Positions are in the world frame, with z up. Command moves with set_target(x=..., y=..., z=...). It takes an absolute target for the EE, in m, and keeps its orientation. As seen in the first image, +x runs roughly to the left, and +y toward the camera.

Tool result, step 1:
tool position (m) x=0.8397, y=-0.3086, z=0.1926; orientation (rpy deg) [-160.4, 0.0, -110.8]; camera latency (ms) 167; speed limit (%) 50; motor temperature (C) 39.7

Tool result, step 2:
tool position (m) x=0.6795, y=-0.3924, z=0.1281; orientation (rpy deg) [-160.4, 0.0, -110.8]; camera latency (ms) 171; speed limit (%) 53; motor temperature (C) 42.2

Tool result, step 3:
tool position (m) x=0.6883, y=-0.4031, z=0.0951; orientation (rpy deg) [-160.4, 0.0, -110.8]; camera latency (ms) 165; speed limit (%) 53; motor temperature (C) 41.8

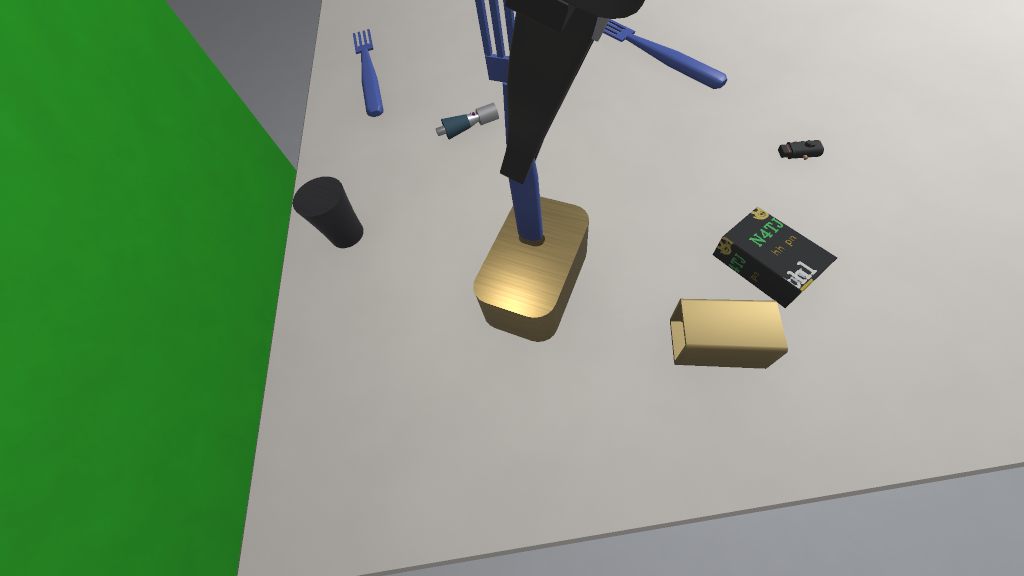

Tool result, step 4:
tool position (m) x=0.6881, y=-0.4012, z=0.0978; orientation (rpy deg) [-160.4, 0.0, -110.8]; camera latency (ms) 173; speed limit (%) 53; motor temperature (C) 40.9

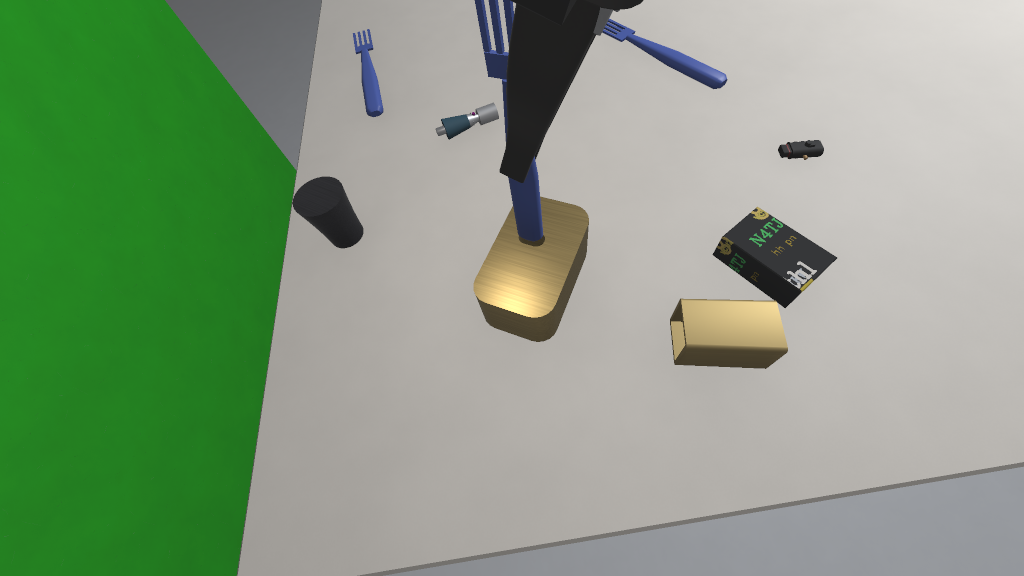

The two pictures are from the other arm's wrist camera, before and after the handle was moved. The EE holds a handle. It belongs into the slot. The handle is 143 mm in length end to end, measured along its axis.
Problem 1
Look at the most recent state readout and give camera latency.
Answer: 173 ms
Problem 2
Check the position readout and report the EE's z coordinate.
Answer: 0.0978 m
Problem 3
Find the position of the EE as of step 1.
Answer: x=0.8397, y=-0.3086, z=0.1926
